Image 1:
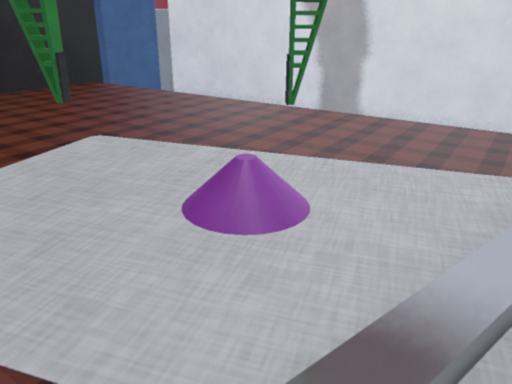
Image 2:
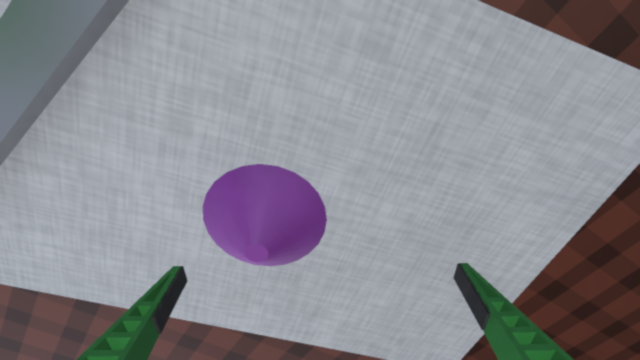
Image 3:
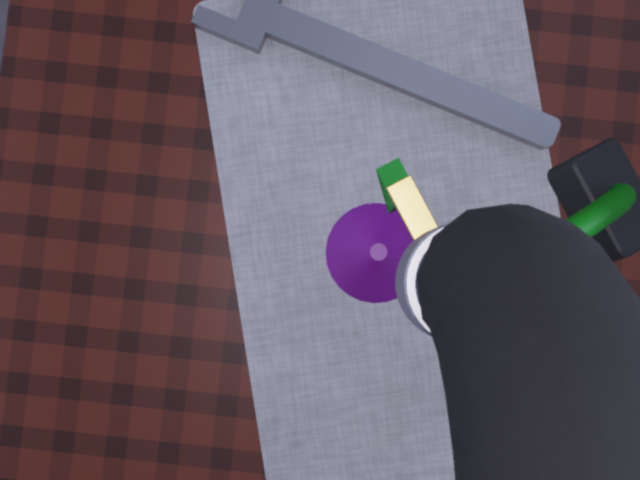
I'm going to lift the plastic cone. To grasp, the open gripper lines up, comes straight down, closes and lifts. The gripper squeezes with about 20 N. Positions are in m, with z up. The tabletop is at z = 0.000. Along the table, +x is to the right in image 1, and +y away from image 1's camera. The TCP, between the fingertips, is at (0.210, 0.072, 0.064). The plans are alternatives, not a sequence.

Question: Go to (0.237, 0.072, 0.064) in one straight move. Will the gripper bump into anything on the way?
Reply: No.

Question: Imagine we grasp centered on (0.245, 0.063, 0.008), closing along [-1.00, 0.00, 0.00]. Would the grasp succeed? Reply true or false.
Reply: false

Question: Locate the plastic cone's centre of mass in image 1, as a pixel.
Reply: (246, 191)

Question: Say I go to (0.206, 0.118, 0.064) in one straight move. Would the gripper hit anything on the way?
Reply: No.

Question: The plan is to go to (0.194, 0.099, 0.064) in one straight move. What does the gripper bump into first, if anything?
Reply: Nothing
